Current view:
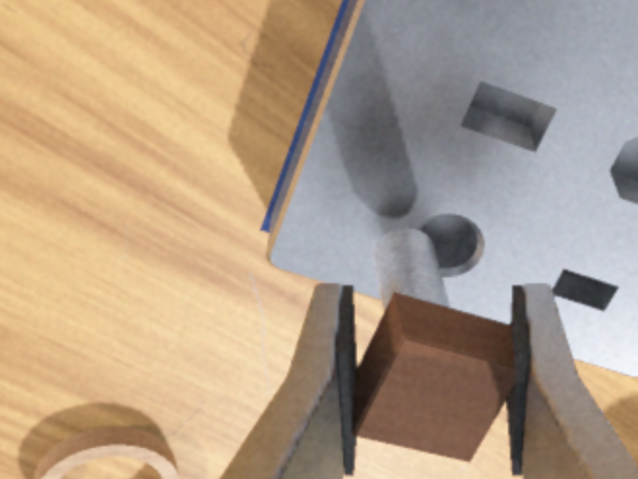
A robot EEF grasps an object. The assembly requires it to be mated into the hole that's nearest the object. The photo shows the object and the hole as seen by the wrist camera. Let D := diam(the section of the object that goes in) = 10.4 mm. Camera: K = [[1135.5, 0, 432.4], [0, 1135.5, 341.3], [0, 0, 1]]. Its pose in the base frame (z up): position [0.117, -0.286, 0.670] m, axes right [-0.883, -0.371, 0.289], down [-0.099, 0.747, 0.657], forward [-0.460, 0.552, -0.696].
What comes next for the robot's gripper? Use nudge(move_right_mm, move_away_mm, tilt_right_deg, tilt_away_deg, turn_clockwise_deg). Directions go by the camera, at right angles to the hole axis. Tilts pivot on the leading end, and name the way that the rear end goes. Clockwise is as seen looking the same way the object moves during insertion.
nudge(7.5, 2.1, -6, 0, 0)

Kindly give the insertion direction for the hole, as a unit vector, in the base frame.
[-0.28, 0.00, -0.96]

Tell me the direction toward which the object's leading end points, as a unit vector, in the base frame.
[-0.18, 0.04, -0.98]

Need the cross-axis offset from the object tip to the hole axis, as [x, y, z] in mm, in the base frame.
[-7.4, -1.1, 2.1]

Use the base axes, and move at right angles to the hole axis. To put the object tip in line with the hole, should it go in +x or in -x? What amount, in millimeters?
-x, 7.4 mm
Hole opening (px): [447, 246]
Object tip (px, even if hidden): [403, 251]
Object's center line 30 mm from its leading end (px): [428, 360]
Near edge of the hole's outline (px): [446, 219]
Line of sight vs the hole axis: 33 degrees
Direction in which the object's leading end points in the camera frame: [-0.14, -0.60, 0.79]

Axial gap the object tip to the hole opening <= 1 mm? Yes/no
No
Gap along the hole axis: 4.2 mm
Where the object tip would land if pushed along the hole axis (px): [403, 238]
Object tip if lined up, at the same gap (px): [448, 259]
